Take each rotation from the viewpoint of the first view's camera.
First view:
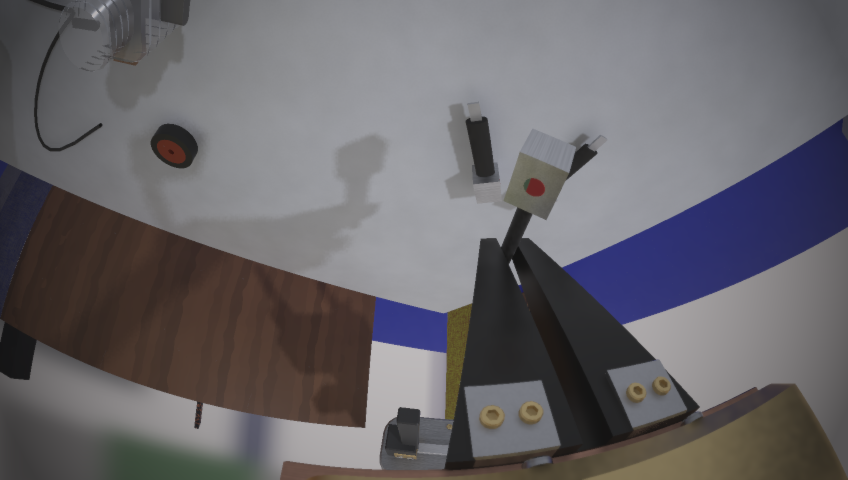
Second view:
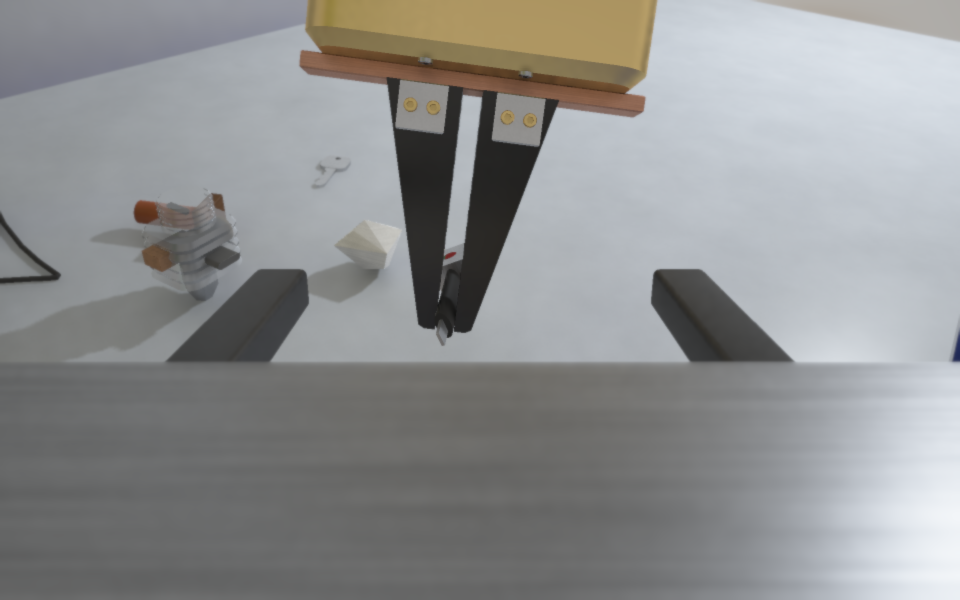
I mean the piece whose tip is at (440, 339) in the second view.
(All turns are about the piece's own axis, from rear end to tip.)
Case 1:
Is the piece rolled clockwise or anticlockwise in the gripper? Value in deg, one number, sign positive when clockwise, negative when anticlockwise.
+30
